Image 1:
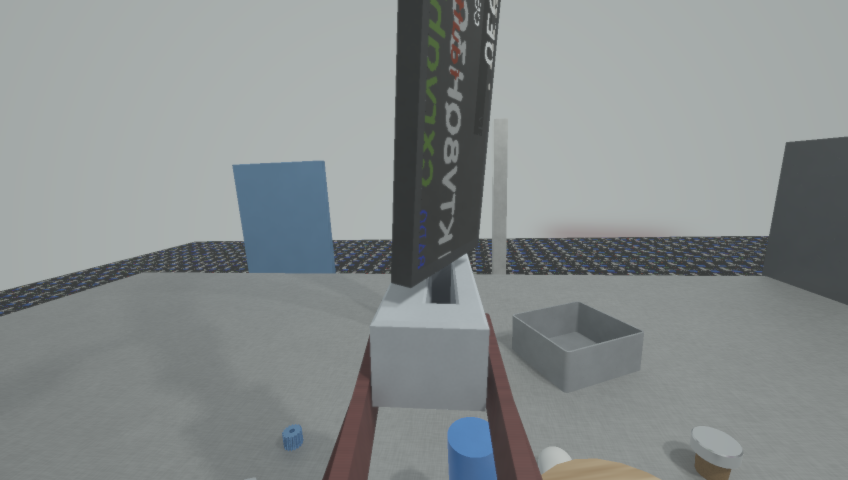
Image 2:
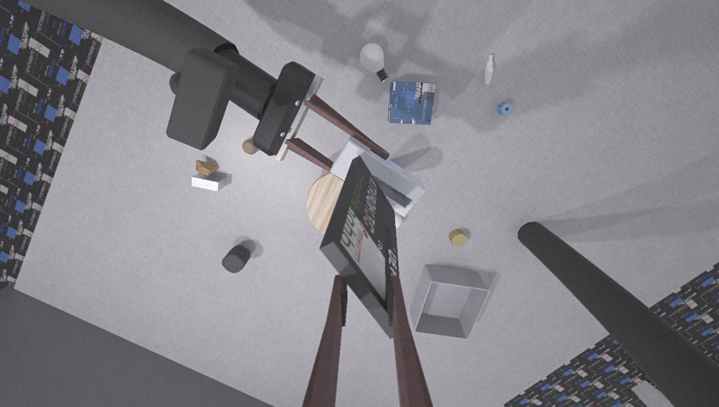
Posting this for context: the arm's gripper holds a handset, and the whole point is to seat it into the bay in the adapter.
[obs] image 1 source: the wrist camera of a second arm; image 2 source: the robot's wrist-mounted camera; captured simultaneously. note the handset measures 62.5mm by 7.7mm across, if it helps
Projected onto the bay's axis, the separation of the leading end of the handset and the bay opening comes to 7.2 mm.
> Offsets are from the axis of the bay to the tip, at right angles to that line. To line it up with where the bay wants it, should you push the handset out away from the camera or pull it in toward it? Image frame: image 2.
Push out
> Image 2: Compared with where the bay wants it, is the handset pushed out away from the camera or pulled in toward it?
Pulled in
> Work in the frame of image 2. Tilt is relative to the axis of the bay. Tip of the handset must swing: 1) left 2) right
1
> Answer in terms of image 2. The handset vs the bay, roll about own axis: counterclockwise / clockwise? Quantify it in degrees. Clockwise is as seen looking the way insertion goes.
25° clockwise
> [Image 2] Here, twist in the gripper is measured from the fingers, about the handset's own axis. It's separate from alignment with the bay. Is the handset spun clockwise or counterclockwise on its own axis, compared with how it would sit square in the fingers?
counterclockwise
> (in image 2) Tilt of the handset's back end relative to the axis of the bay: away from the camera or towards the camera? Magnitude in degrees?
1° away
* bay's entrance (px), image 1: (441, 272)
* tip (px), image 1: (442, 261)
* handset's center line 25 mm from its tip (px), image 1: (446, 199)
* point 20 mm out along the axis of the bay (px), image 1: (441, 227)
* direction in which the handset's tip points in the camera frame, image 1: [-0.05, 0.97, 0.25]
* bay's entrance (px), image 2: (381, 187)
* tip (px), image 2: (374, 186)
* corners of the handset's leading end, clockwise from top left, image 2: (352, 159), (359, 154), (394, 210), (387, 214)
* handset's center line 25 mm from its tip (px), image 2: (373, 197)
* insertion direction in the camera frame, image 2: [0.02, -0.41, 0.91]
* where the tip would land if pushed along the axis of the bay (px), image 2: (374, 183)
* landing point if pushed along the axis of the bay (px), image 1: (442, 278)
